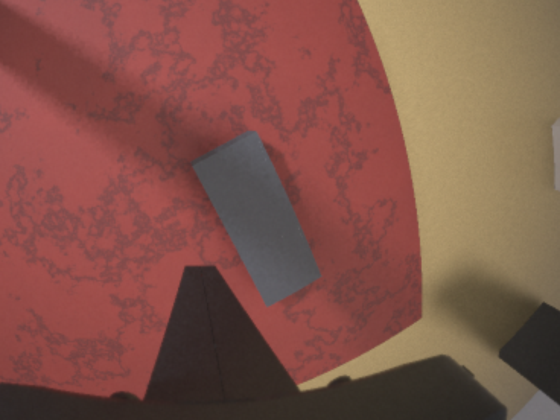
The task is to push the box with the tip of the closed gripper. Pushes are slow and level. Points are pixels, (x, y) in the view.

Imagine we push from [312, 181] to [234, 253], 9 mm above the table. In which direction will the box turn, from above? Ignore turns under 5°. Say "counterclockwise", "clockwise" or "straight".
clockwise
